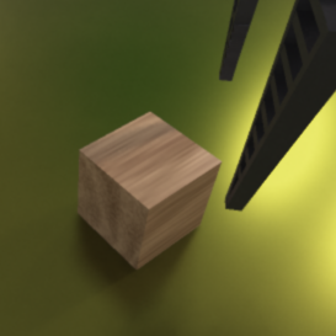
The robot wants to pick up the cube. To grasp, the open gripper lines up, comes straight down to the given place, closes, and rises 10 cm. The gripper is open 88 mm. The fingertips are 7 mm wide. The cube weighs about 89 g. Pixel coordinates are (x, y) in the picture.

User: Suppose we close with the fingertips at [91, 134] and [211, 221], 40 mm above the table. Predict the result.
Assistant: It's held firmly, and lifts cleanly.
